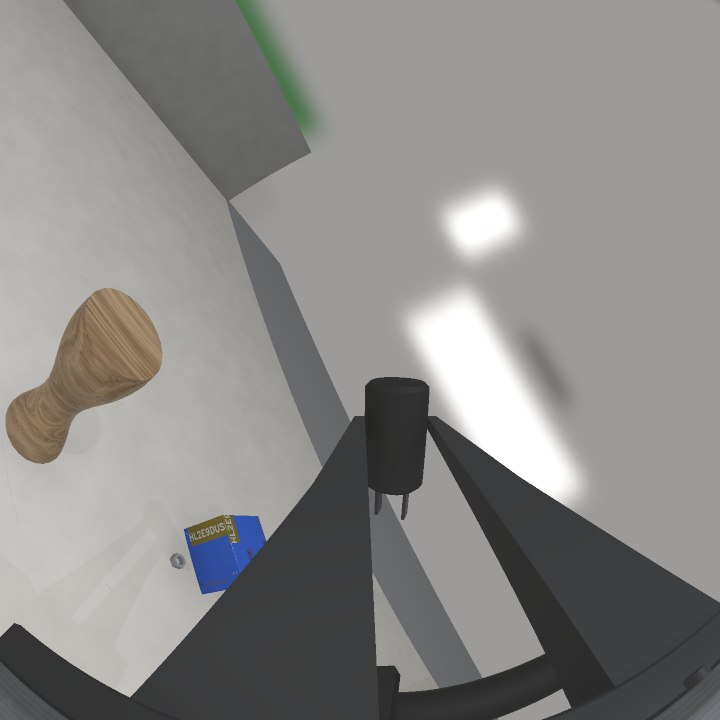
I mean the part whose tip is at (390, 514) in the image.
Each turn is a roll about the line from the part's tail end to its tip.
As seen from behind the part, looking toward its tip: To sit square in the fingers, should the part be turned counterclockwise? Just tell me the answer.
Yes

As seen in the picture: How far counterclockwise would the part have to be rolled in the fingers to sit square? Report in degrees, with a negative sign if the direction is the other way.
21

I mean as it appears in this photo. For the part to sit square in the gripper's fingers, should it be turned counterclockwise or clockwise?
Counterclockwise
